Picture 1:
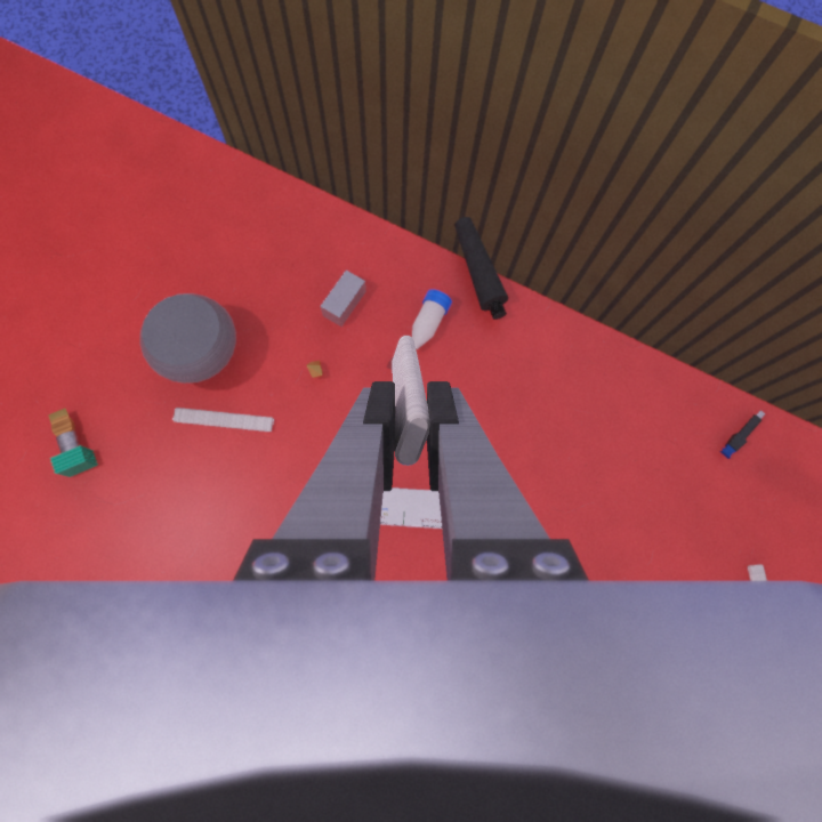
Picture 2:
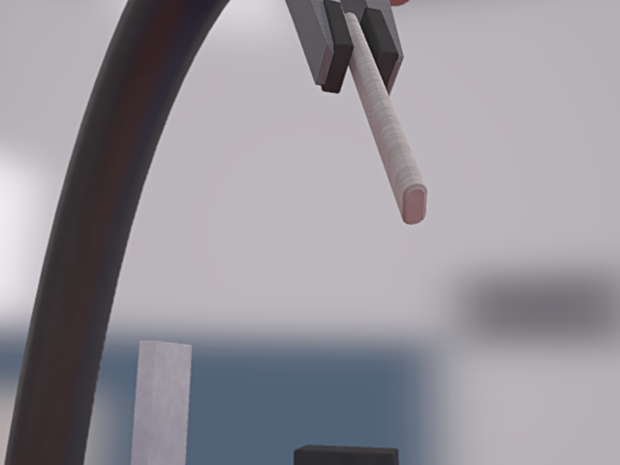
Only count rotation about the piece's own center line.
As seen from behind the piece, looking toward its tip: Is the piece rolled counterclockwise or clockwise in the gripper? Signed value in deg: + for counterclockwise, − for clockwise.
-19
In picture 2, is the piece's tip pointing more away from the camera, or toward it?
toward
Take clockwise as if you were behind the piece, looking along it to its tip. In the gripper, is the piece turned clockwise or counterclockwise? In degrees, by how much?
clockwise, 19°
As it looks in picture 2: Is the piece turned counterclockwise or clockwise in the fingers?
counterclockwise
